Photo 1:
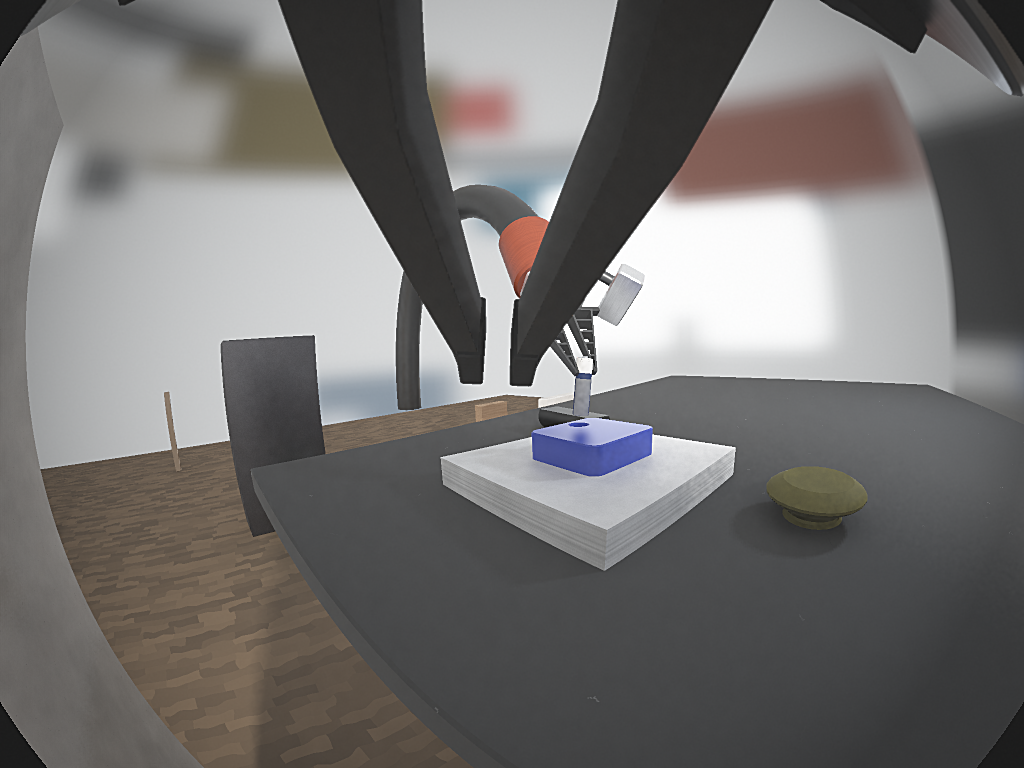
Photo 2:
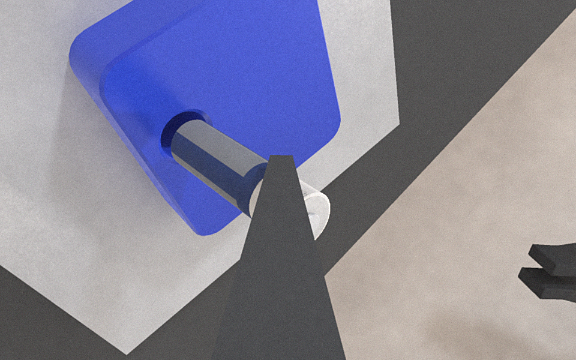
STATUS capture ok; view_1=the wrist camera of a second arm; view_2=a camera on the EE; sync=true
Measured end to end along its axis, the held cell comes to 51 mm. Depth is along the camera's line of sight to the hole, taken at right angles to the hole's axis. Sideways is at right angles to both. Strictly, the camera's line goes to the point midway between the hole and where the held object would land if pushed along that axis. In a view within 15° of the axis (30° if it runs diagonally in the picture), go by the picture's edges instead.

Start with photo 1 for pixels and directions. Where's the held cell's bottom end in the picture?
x=580, y=414

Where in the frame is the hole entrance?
x=578, y=424

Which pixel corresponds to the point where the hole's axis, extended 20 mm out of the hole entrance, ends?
x=578, y=402

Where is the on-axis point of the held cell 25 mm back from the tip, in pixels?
x=582, y=386

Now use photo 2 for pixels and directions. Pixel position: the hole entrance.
x=186, y=137

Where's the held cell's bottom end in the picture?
x=192, y=142

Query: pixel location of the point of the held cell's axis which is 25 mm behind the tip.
x=242, y=177

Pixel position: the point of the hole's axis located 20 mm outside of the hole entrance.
x=222, y=168

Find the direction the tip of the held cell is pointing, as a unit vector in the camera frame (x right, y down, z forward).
[-0.65, -0.41, 0.64]

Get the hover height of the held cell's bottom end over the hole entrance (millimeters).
8.0

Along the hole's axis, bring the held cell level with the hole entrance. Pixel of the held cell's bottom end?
x=179, y=130

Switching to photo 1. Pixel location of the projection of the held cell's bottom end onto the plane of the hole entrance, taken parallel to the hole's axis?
x=580, y=423

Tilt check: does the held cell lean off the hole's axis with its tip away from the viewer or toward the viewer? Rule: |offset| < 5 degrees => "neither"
neither

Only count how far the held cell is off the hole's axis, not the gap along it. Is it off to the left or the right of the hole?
right

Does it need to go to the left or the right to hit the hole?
left

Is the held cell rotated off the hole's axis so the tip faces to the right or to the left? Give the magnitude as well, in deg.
6 degrees left

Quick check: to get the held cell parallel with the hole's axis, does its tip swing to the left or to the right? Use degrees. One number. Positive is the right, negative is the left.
6

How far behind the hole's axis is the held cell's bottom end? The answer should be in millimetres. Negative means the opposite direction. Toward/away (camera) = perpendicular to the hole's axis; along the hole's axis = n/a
3.5

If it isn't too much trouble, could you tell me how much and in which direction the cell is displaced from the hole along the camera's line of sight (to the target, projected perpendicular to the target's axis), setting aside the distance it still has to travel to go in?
3.5 mm away from the camera
